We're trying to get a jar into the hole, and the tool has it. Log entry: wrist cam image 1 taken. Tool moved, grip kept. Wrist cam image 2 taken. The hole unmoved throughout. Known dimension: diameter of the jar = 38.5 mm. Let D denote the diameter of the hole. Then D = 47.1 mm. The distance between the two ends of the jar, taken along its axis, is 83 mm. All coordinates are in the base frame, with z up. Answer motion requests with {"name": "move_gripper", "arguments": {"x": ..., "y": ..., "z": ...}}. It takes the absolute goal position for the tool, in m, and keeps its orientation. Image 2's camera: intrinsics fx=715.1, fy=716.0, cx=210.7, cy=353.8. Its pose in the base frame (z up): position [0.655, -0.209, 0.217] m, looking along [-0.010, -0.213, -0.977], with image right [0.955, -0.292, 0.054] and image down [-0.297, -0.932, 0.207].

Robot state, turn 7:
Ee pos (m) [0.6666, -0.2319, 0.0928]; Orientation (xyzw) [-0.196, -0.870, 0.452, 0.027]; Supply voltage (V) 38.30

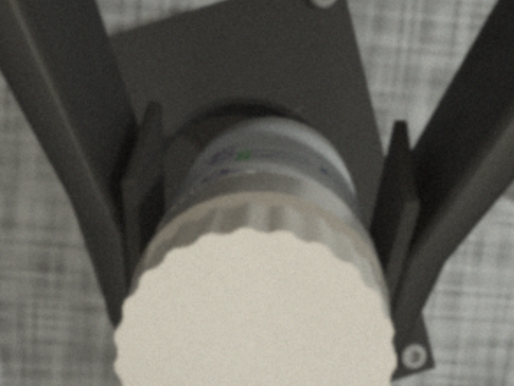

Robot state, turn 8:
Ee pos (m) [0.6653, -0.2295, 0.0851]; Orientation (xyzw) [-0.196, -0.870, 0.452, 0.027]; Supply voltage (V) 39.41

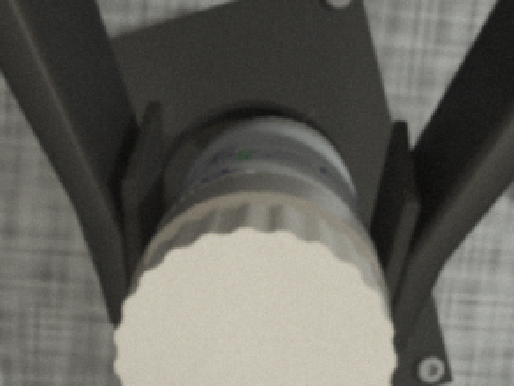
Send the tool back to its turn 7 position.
{"name": "move_gripper", "arguments": {"x": 0.6666, "y": -0.2319, "z": 0.0928}}
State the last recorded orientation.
[-0.196, -0.870, 0.452, 0.027]
